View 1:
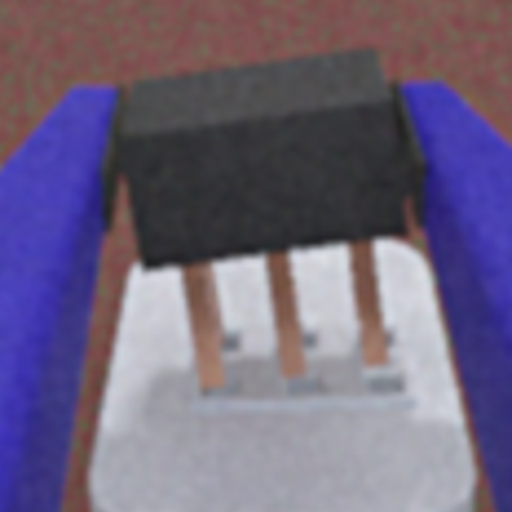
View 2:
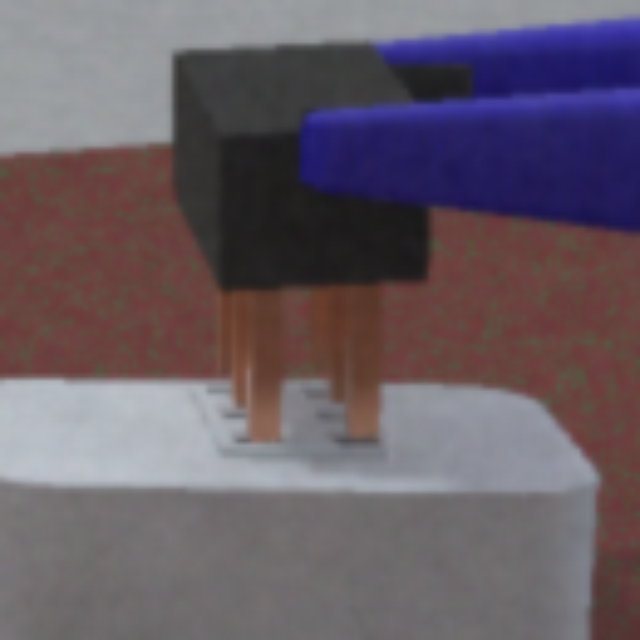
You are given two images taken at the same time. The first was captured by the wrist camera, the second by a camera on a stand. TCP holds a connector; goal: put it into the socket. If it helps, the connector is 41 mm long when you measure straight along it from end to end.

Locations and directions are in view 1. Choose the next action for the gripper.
Tilt the connector's top 6 deg right and 3 deg toward the camera, pivoting on its bottom. Shift the connector 1 mm right. Then push it straight in.
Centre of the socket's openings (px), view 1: (301, 360)
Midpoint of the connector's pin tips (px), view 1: (292, 350)
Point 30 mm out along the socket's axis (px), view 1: (296, 178)
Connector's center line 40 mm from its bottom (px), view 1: (254, 97)
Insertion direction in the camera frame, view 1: [0.04, 0.94, 0.35]
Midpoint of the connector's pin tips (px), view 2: (296, 400)
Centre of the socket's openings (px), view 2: (290, 413)
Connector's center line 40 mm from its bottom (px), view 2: (297, 96)
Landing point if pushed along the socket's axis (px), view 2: (295, 415)
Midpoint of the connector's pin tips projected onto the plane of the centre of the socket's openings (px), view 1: (292, 361)
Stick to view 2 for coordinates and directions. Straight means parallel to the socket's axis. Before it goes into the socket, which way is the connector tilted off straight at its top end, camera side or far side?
Camera side
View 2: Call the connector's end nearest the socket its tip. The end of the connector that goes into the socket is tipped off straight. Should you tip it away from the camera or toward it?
toward
